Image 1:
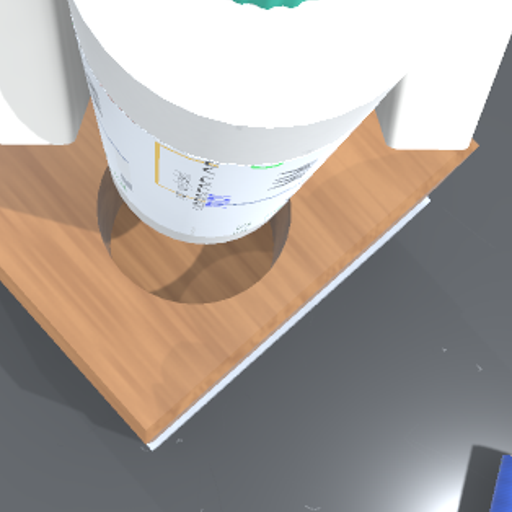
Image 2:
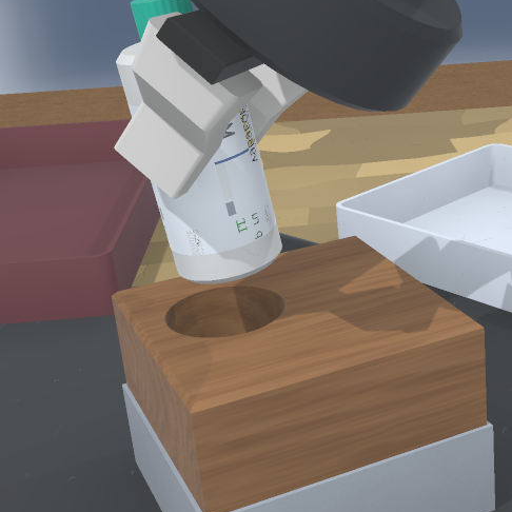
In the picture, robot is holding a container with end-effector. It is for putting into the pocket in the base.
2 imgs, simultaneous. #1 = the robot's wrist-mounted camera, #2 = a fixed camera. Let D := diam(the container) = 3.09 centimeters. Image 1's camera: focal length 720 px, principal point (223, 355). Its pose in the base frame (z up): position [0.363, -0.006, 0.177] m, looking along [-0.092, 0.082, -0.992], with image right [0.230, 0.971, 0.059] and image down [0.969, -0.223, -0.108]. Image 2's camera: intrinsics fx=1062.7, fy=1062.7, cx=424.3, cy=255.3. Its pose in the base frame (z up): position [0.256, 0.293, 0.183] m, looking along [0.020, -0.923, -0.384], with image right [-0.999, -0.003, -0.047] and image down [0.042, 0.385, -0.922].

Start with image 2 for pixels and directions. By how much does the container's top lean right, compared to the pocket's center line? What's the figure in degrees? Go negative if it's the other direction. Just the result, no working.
-7.4

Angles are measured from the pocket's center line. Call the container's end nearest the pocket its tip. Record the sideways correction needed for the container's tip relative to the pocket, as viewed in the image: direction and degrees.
Left, 7.4°

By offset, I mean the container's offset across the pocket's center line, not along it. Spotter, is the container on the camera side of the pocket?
Yes
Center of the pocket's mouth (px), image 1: (194, 208)
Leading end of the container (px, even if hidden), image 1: (203, 150)
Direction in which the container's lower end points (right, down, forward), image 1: [-0.10, -0.02, 1.00]
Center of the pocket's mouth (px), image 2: (225, 310)
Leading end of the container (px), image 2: (231, 263)
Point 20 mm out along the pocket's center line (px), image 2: (217, 249)
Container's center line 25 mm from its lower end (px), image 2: (210, 183)
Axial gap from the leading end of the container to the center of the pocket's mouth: 16 mm
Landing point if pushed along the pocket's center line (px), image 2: (238, 313)
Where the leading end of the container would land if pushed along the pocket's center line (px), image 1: (200, 184)
